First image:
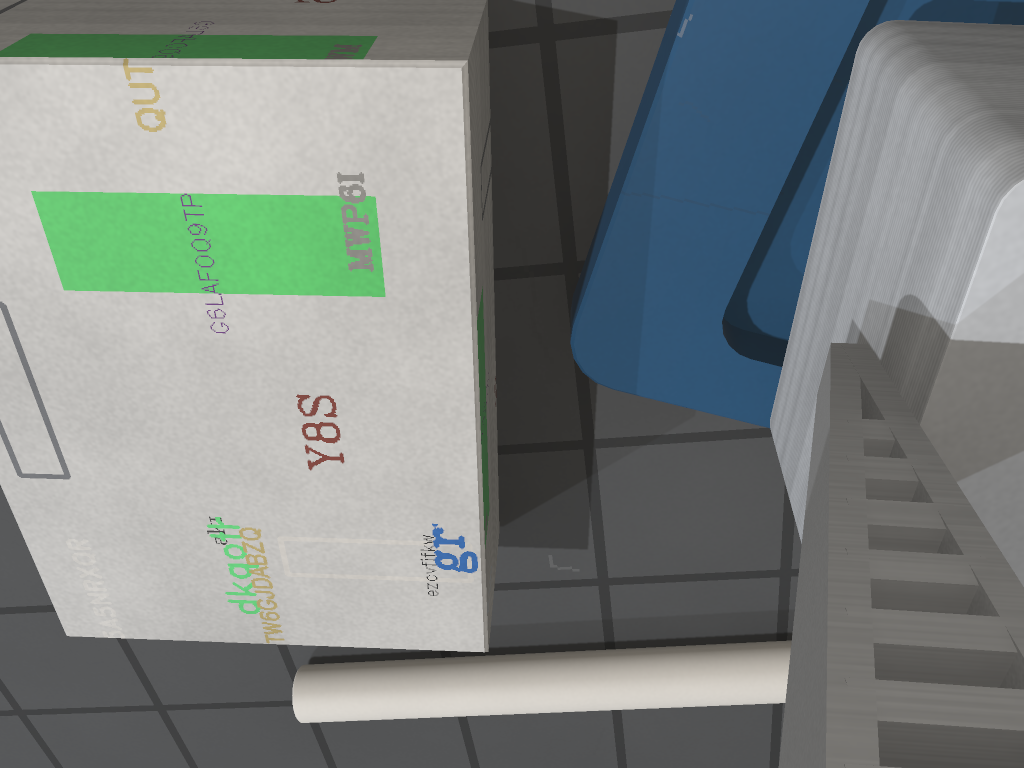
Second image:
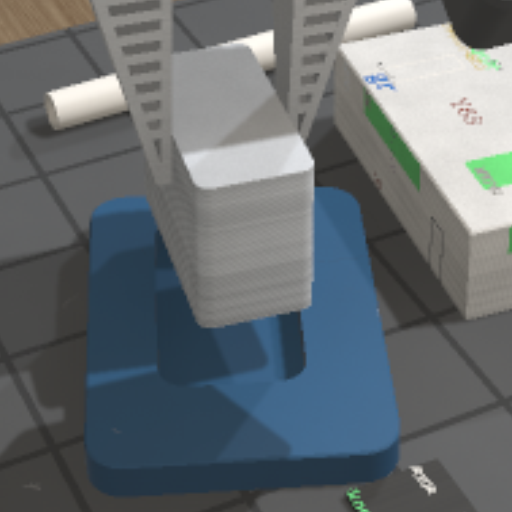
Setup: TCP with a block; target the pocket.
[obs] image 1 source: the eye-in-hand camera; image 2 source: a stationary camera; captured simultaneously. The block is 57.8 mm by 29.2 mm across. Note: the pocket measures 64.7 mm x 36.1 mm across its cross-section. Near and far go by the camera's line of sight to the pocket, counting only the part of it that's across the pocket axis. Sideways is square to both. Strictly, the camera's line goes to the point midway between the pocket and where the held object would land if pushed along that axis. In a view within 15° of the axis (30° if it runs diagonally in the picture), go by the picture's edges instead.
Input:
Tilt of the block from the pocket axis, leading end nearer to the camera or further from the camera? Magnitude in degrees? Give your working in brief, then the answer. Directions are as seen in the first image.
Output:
If it were straight, the block would be seen about 34° from end-on
It's seen about 34° from end-on
Its rear end leans 34 - 34 = 0°
So: 0 deg
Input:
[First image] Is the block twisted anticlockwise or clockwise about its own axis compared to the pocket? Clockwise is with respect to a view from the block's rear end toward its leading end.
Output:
Anticlockwise
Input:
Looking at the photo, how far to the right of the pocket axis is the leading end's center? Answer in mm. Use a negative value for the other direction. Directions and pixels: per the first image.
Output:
-6.5
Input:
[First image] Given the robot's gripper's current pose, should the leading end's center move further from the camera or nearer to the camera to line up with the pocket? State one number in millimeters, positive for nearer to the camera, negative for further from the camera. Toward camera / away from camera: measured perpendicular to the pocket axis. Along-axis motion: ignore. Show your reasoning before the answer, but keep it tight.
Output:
The first image: leading end at (925, 265), pocket at (933, 180)
The second image: leading end at (225, 246), pocket at (226, 295)
Let g be the gap along the axis, d the offset away from the first image's camera, and s the offset to the right in the first image
s ≈ -6.5 mm
In the first image it looks 7.9 mm out along the axis: 0.51 g + 0.86 d + 0.04 s = 7.9
In the second image it looks 12.2 mm out along the axis: 0.76 g + 0.33 d - 0.55 s = 12.2
Solving: g = 9.7 mm, d = 3.7 mm
So: 3.7
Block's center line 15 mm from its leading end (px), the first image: (966, 327)
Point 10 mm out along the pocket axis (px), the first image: (960, 213)
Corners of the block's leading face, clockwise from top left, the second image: (143, 191), (247, 171), (315, 307), (200, 331)
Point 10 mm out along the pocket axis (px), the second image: (226, 264)
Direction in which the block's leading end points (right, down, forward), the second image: [0.00, 0.87, 0.49]
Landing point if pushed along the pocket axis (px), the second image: (226, 275)
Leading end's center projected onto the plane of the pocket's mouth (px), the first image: (903, 230)
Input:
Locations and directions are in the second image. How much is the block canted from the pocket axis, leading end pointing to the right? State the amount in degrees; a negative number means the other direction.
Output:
-1
